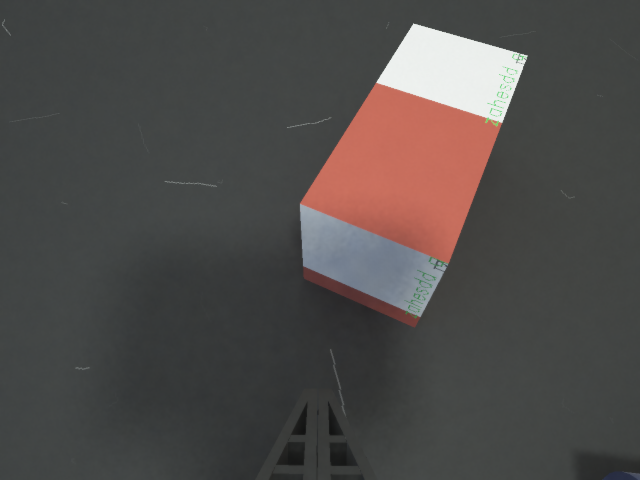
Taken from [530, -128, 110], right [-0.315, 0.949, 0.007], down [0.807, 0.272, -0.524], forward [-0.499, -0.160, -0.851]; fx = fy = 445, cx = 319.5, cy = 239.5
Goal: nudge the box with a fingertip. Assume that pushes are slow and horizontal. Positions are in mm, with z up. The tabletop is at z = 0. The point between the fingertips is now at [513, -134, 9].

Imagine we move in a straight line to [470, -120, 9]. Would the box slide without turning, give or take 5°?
No.
